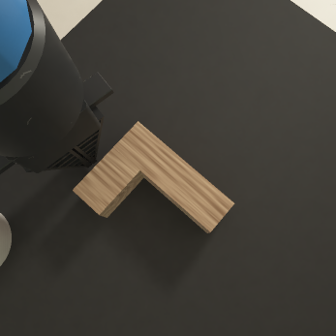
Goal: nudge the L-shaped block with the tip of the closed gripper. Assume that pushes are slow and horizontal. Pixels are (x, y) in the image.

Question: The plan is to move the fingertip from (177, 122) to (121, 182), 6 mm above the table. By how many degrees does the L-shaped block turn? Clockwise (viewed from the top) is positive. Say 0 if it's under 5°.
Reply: -45
